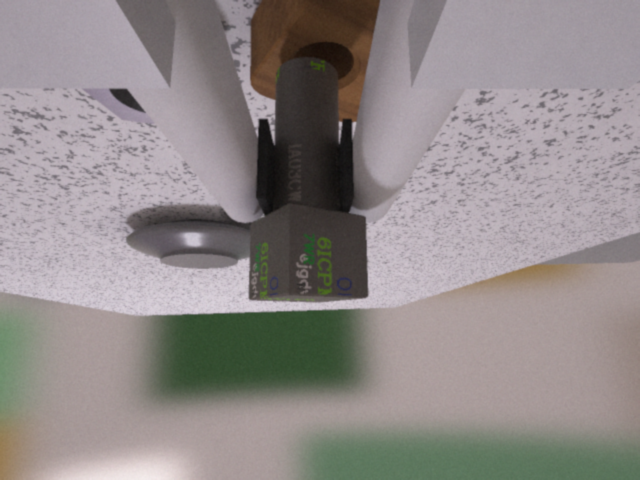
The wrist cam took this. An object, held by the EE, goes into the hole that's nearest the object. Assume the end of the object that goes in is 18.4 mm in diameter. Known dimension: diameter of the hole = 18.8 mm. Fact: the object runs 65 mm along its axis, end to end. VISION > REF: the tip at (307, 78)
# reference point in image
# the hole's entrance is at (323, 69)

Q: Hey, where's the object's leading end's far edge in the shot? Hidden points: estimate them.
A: (308, 95)
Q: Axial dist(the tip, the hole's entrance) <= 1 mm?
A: no
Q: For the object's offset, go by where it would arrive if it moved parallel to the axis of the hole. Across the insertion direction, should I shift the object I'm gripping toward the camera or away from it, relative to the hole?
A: I should shift it away from the camera.
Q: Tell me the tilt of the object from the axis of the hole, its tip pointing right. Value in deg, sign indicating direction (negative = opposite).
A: 2
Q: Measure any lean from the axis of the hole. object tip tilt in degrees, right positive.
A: 2
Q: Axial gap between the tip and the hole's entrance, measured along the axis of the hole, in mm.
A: 5 mm
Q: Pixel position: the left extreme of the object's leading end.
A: (276, 78)
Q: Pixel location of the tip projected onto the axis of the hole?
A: (324, 82)
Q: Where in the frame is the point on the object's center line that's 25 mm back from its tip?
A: (306, 156)
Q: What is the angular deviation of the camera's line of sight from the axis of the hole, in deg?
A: 52
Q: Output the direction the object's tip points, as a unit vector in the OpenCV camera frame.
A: [0.00, -0.98, 0.21]
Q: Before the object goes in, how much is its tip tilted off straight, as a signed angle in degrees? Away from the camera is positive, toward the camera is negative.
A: -2°
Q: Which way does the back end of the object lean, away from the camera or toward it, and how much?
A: Away from the camera, 2 degrees.
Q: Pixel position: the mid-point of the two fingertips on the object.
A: (307, 189)
